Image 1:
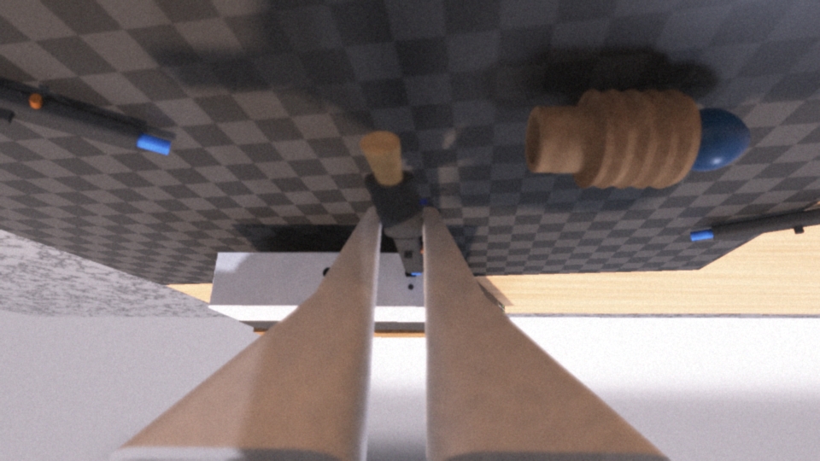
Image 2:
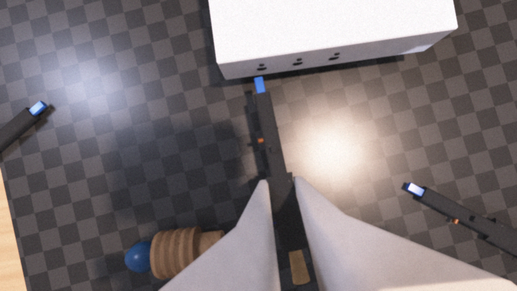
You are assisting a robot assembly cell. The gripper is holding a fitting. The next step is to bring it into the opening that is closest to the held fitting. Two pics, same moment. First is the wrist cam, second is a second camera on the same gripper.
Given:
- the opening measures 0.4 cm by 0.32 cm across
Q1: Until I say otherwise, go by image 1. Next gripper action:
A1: Tilt the fitting's tail end 4° right, pivoting on its tip. Shift the fitting 1.9 mm left and 0.7 mm away from the camera. Then push it straight in.
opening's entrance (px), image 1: (410, 273)
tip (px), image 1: (416, 272)
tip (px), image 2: (258, 78)
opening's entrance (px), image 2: (261, 68)
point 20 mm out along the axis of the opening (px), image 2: (268, 118)
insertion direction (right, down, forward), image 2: [-0.14, -0.99, 0.06]
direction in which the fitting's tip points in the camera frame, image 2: [-0.21, -0.98, 0.06]
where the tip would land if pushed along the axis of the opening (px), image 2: (256, 69)
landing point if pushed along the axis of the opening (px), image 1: (416, 274)
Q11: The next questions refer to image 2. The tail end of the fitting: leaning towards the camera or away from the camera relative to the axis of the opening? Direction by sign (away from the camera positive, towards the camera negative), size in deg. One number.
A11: 0
